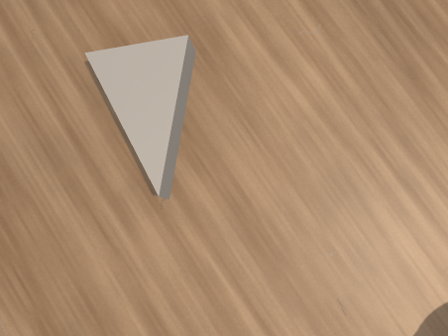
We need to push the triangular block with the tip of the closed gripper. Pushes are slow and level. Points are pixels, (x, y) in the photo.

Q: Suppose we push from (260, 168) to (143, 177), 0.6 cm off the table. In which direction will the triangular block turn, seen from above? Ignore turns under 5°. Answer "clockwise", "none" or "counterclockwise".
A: clockwise
